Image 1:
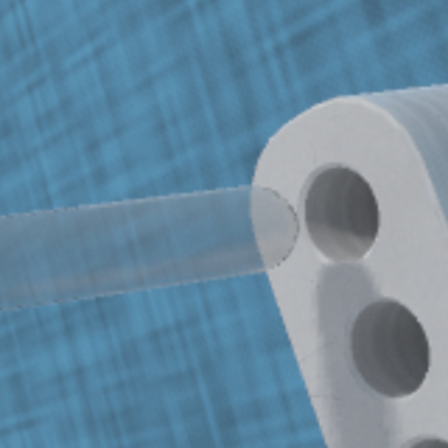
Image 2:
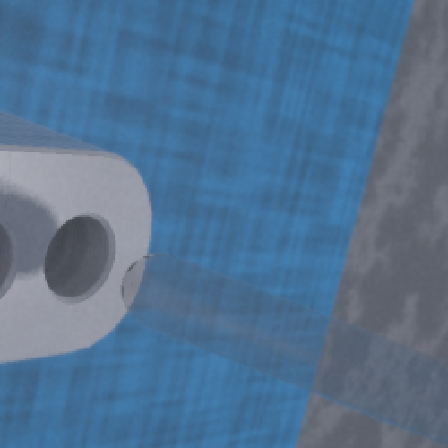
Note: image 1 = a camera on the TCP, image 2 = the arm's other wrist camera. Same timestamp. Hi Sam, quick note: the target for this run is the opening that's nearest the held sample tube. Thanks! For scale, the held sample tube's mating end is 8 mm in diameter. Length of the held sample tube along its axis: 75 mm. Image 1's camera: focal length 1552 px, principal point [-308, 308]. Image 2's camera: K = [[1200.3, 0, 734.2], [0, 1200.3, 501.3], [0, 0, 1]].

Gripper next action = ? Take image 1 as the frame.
It's lined up and straight, so slide it straight in.
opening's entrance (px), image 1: [337, 215]
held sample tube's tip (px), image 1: [285, 225]
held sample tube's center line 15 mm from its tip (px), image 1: [153, 242]
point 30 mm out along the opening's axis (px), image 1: [72, 256]
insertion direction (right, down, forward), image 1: [0.92, -0.14, 0.37]
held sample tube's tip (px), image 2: [131, 279]
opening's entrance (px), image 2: [81, 258]
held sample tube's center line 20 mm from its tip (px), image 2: [299, 345]
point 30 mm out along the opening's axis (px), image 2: [330, 357]
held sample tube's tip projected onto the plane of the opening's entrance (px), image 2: [80, 259]
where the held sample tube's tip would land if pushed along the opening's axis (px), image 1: [337, 216]
